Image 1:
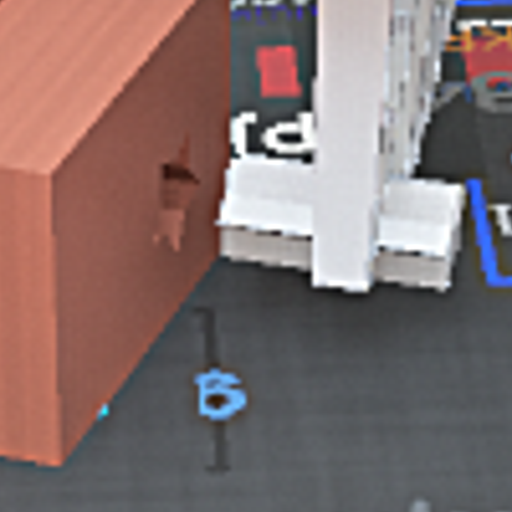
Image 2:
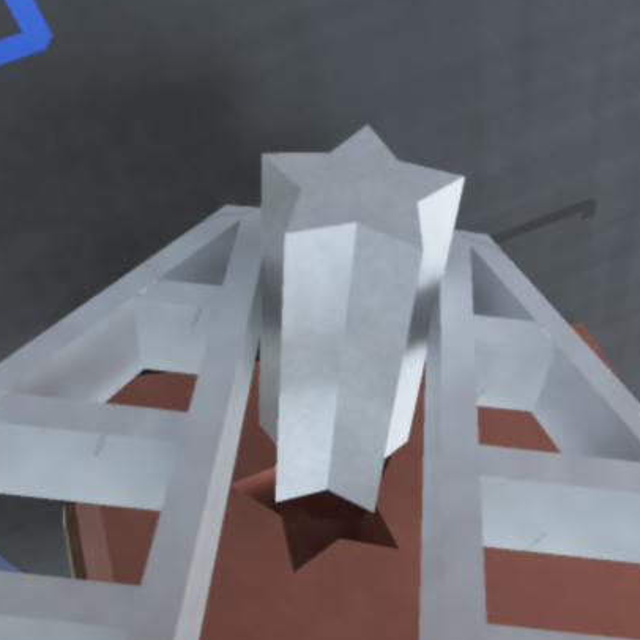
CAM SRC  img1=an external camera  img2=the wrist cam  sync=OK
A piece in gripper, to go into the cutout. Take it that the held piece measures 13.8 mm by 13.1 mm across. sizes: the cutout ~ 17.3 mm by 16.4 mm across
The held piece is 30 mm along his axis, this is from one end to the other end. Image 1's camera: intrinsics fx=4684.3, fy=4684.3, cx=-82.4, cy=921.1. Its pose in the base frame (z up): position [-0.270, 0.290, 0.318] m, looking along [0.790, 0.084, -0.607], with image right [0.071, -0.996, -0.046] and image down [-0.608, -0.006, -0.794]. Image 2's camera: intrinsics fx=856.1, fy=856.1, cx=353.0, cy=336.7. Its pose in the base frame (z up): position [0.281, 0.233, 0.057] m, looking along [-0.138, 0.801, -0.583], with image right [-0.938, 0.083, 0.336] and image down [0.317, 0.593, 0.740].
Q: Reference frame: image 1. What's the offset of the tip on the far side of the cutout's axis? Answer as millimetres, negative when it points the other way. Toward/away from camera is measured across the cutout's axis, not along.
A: +1
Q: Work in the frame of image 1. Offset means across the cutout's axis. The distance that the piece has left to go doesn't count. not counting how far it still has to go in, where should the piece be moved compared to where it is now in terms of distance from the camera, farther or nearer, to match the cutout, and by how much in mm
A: nearer, 1 mm
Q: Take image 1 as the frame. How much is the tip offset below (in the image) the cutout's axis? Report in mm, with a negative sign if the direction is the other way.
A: 0
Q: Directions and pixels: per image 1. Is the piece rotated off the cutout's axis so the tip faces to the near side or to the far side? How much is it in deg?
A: 9° to the near side
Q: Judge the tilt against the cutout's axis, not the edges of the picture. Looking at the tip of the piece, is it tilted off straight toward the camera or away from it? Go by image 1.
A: Toward
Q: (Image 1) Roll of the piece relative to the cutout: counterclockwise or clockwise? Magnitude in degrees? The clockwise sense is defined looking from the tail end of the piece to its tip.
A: 24° clockwise
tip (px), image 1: (230, 201)
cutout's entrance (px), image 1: (175, 195)
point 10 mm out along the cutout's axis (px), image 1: (247, 207)
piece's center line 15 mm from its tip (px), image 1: (342, 217)
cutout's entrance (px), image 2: (322, 493)
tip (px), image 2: (331, 452)
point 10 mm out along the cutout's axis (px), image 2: (346, 433)
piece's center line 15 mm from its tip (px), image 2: (343, 338)
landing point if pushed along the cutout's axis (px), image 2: (314, 494)
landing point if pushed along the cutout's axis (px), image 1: (178, 192)
